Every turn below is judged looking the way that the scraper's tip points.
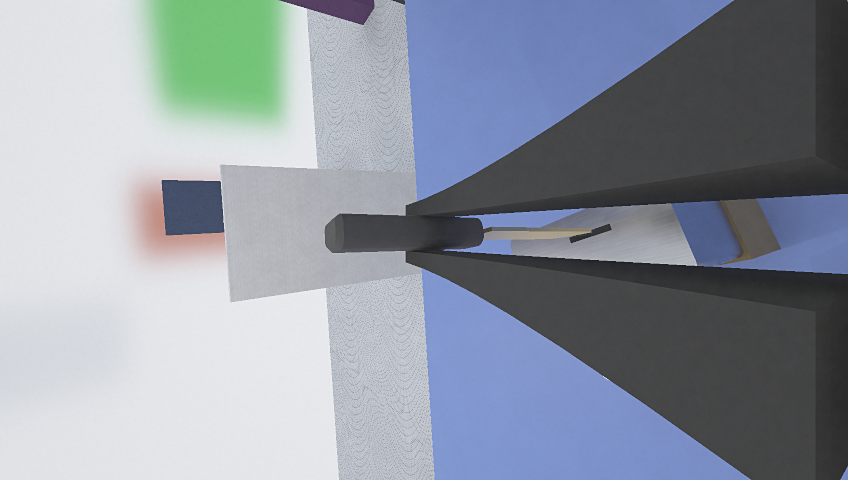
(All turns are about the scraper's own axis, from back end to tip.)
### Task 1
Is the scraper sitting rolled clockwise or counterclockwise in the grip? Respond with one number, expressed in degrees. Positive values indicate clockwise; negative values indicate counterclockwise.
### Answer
-10
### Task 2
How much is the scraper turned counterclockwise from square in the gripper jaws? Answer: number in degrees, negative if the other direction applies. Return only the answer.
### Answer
+10
